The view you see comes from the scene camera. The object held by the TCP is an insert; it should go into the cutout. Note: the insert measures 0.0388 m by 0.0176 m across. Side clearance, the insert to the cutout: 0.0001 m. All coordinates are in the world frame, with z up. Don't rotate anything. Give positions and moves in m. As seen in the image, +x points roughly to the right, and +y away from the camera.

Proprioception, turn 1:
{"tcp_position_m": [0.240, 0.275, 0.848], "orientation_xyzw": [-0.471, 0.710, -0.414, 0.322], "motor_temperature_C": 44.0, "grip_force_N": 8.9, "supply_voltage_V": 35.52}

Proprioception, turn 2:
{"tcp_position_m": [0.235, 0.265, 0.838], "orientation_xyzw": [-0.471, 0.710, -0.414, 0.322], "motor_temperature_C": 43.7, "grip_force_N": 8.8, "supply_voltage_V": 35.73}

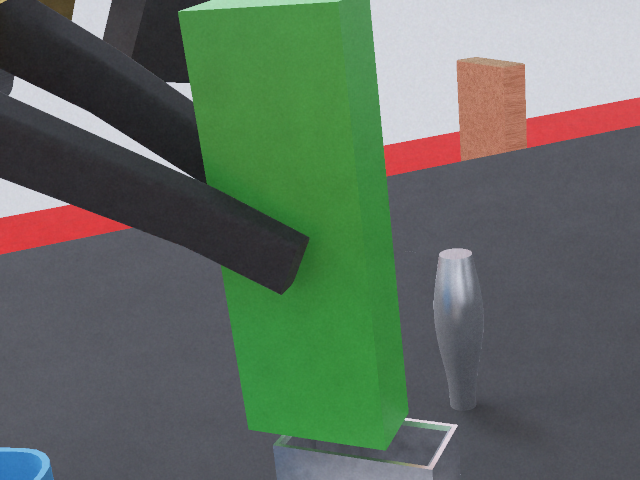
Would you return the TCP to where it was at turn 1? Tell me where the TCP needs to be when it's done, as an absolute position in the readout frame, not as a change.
[0.240, 0.275, 0.848]

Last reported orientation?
[-0.471, 0.710, -0.414, 0.322]

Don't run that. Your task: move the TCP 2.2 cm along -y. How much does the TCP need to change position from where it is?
[0.000, -0.022, 0.000]
